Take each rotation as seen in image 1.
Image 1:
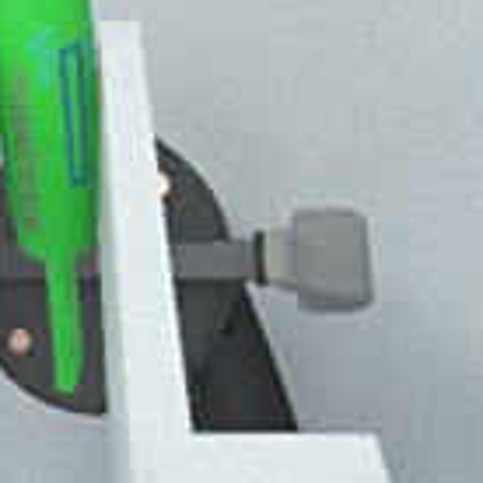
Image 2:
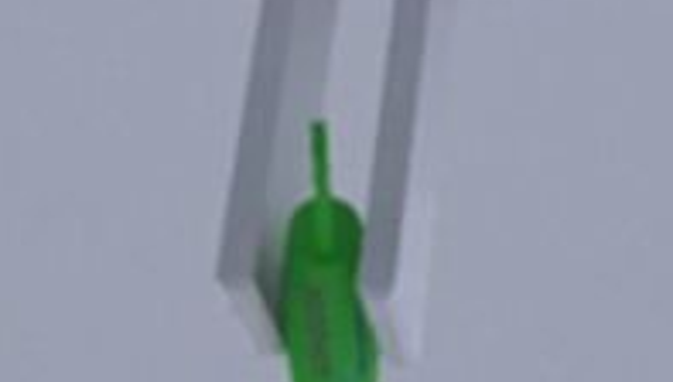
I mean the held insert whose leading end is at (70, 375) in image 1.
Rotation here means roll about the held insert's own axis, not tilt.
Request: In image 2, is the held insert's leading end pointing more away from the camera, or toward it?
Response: Toward

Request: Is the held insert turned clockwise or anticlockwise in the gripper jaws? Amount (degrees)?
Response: 12° clockwise

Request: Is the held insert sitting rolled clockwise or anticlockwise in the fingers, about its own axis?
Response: Clockwise

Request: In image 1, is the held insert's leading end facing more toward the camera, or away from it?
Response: Away
